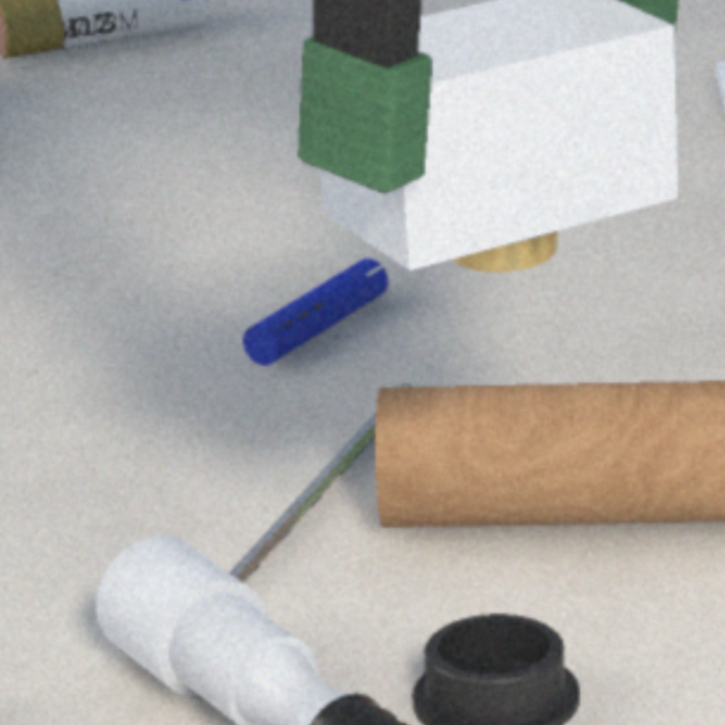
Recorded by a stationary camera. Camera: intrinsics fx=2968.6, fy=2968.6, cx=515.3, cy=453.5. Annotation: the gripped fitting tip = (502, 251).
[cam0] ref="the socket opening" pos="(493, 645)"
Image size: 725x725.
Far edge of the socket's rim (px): (493, 618)
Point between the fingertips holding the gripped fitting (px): (493, 110)
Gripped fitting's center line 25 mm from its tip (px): (493, 67)
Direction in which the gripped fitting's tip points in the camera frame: [0.05, 0.89, 0.44]
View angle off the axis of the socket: 60.8°
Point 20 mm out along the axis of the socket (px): (488, 517)
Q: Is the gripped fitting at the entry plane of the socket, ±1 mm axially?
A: No
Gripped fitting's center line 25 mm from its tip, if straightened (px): (495, 66)
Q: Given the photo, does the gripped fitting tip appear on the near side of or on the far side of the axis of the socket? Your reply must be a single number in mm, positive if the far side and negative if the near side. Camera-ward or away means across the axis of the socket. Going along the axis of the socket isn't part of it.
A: -2.6
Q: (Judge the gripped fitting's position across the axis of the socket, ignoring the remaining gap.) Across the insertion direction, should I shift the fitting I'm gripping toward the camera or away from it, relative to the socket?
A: I should shift it away from the camera.
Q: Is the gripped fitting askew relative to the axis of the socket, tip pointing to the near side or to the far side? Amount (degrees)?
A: Far side, 0.9°
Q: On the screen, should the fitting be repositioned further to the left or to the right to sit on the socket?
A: It should be repositioned further to the left.
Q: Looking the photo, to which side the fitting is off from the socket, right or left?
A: Right
